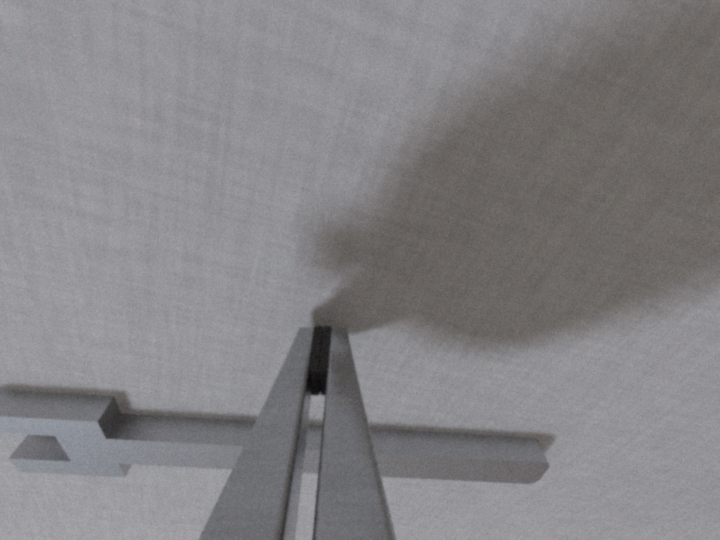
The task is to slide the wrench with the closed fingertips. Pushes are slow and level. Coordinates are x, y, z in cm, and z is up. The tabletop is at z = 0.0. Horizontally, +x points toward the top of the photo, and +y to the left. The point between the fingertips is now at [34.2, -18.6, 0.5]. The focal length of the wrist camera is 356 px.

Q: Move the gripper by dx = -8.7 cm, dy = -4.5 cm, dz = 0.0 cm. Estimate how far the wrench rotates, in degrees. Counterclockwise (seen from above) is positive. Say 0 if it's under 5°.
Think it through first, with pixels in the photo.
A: The push goes from [323, 336] to [434, 473].
In the photo, it goes mostly down.
The center of mass is at [263, 446].
The push's line passes right of the center of mass.
Pushing down, right of the center of mass, turns it clockwise.
Answer: -14
